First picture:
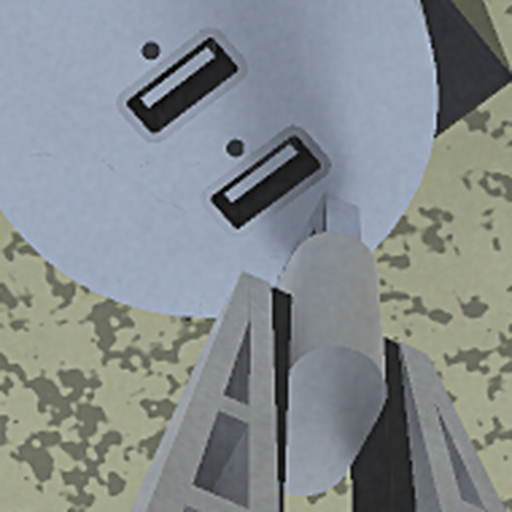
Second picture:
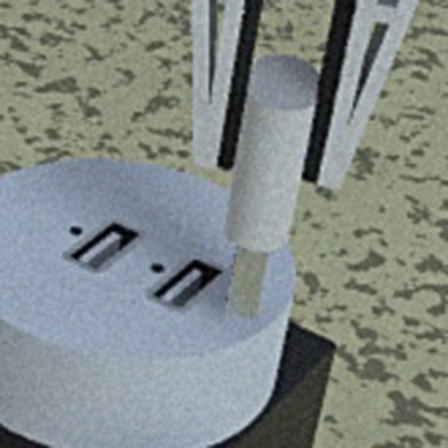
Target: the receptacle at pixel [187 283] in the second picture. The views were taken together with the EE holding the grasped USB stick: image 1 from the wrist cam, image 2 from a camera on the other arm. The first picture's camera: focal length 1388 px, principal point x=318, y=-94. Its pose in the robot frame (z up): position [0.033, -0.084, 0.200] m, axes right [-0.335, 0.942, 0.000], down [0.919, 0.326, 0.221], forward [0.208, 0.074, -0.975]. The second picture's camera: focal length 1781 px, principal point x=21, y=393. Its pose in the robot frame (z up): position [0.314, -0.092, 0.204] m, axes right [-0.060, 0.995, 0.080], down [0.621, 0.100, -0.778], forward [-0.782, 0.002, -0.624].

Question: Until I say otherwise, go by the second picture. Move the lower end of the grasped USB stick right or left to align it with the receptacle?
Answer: left
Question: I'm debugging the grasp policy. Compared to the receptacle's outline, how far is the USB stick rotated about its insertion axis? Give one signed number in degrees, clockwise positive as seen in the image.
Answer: -25°
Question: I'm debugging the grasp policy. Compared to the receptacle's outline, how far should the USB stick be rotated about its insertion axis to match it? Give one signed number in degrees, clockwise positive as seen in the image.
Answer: 25°
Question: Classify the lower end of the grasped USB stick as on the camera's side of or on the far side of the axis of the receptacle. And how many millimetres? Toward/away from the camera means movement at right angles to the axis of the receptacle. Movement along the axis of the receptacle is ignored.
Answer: camera's side, 3 mm
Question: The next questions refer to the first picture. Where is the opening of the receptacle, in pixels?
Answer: x=265, y=182
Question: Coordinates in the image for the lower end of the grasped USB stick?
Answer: x=318, y=243
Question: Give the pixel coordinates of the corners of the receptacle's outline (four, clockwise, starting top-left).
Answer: x=208, y=198, x=294, y=133, x=323, y=166, x=236, y=230
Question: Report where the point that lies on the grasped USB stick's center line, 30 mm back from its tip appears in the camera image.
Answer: x=318, y=393
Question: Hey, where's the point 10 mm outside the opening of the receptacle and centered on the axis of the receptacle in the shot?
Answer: x=262, y=221
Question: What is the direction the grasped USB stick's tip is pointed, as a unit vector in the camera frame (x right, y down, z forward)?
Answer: [0.00, -0.22, 0.98]
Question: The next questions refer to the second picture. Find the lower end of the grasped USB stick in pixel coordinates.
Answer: x=243, y=293
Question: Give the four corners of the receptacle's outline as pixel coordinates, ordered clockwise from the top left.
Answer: x=151, y=295, x=194, y=258, x=223, y=271, x=180, y=308
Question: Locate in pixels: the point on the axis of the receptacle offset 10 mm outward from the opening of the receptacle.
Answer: x=197, y=226
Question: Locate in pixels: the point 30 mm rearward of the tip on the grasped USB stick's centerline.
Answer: x=278, y=111
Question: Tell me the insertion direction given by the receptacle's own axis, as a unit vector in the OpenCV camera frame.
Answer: [-0.08, 0.78, 0.62]
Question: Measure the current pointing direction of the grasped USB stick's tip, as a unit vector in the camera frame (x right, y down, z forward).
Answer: [-0.08, 0.78, 0.62]
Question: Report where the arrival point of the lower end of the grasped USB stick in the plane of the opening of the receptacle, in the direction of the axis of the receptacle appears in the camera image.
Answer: x=241, y=304
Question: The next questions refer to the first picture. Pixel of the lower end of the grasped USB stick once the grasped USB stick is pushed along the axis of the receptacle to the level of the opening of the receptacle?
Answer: x=318, y=234
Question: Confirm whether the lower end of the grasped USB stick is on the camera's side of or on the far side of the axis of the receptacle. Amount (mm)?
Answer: far side, 6 mm
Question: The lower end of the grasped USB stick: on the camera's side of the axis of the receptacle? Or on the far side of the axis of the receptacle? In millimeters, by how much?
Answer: far side, 6 mm
